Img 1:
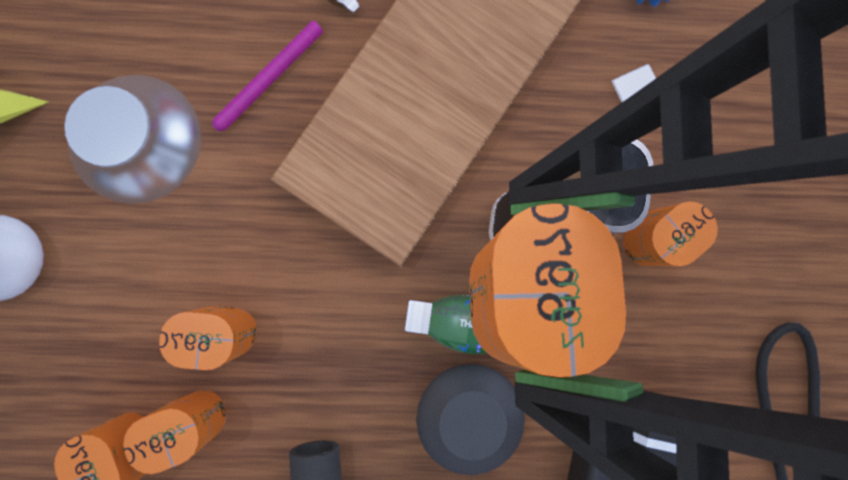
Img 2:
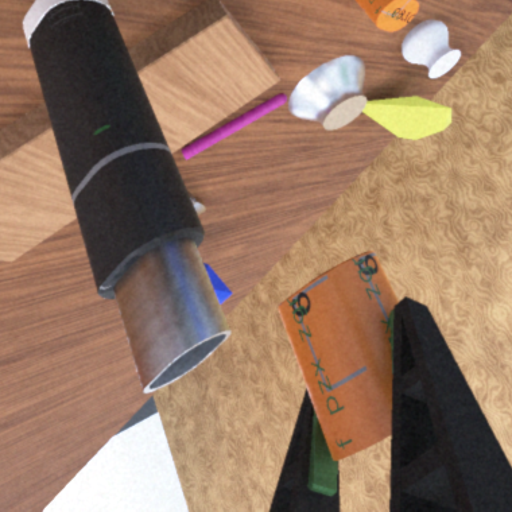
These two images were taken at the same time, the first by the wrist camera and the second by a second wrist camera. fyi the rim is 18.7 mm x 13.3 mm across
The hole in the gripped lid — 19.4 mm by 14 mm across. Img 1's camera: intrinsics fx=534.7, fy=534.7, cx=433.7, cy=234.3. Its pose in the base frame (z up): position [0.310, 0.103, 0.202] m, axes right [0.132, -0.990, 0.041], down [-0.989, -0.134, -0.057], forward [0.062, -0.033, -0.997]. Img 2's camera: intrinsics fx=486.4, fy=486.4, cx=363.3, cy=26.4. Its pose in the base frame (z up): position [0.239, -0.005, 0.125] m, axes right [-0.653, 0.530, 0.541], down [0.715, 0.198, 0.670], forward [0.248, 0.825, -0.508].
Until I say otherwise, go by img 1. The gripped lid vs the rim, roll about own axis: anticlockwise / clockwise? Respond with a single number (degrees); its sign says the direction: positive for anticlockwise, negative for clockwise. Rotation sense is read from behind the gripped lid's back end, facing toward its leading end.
+9

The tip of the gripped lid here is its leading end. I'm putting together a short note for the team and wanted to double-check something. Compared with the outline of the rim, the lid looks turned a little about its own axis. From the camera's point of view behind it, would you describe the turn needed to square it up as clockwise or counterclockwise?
Clockwise

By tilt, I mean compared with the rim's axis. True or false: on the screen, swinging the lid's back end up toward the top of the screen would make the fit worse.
True

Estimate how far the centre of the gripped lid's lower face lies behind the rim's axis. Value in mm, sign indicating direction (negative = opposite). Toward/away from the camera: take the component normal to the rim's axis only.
-23

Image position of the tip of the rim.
(617,183)

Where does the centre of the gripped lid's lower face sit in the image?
(517,299)

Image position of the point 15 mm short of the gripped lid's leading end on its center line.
(538,293)

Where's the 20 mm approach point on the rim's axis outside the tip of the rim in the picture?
(667,163)

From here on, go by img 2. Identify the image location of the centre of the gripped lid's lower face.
(326,278)

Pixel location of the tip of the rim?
(188,361)

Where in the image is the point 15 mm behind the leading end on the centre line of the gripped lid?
(359,357)

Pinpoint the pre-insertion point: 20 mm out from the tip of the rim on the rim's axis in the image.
(230,480)

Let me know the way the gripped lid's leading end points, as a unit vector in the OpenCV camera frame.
[-0.46, -0.75, 0.47]

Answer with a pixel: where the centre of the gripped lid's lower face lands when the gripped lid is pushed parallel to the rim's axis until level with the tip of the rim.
(320,268)

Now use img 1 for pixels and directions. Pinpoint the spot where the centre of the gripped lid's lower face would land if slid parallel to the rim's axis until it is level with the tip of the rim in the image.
(515,298)

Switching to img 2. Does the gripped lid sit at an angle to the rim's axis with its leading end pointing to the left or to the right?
Right

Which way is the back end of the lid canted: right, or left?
It's canted left.
